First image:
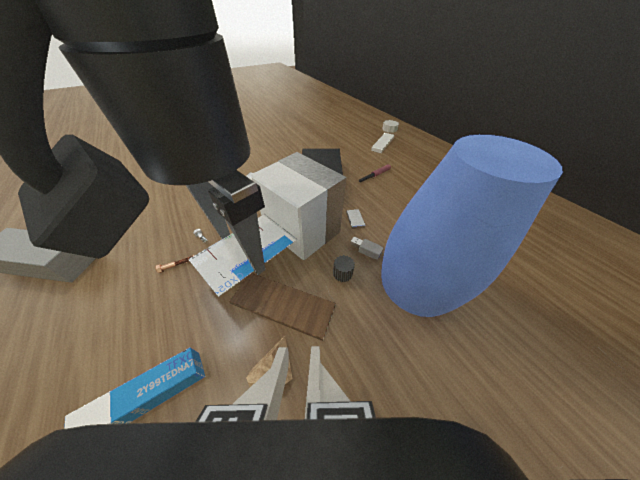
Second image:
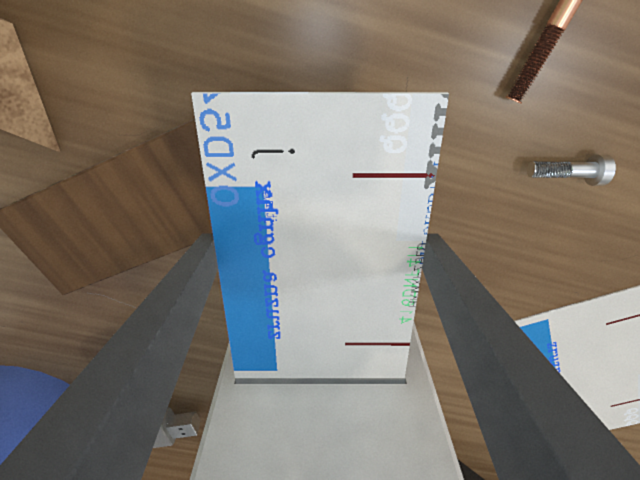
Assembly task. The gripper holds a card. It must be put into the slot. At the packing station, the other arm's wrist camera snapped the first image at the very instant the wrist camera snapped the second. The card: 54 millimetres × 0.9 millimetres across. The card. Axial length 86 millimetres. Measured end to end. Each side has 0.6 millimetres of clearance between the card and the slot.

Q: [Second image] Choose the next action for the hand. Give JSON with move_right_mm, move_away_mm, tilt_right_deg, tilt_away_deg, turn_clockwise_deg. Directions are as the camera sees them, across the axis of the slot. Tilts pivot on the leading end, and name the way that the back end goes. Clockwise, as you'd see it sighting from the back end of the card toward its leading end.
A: {"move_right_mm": 0.2, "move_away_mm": 0.1, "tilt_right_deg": 0, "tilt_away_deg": 0, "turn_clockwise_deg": 0}

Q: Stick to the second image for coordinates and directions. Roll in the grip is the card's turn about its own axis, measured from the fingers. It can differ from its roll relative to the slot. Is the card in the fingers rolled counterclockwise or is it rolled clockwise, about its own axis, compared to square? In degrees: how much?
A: 0 degrees
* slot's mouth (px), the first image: (280, 226)
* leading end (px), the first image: (278, 227)
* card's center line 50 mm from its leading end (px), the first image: (238, 253)
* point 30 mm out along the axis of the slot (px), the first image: (256, 241)
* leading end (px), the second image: (319, 377)
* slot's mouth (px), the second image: (320, 381)
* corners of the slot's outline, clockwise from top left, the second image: (235, 378), (405, 378), (406, 383), (234, 383)
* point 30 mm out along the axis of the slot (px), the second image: (320, 307)
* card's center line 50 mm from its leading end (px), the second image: (320, 241)
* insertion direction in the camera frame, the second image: [0.00, 0.87, 0.49]
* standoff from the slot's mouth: 1.8 mm
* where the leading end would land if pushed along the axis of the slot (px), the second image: (319, 381)
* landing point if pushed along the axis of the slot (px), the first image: (280, 226)
